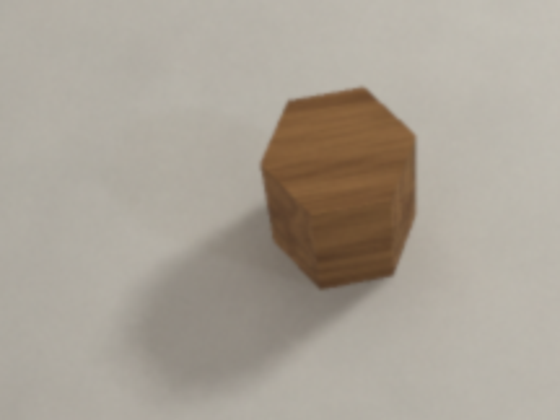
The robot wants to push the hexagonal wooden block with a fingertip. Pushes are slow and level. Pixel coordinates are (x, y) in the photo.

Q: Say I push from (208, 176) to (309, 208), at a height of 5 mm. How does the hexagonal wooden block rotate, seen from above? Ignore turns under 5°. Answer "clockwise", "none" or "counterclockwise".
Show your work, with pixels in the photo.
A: In the photo, it goes mostly right.
The center of mass is at (341, 190). Projected to the push's height, it's at (344, 219).
The push's line passes through the center of mass.
Pushing right, through the center of mass, slides it with almost no turn.
Answer: none
